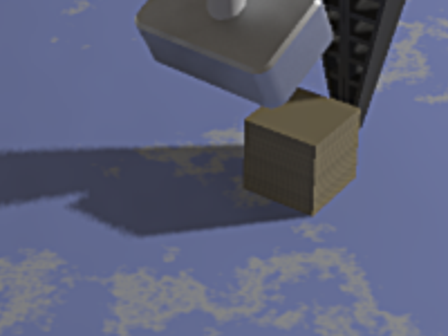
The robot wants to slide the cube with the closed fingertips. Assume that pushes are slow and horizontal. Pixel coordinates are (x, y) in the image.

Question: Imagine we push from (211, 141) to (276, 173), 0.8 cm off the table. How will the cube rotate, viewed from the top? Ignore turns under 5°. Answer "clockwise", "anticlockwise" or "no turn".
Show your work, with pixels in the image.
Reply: In the image, it goes mostly right.
The center of mass is at (301, 149). Projected to the push's height, it's at (300, 167).
The push's line passes below the center of mass.
Pushing right, below the center of mass, turns it counterclockwise.
Answer: anticlockwise
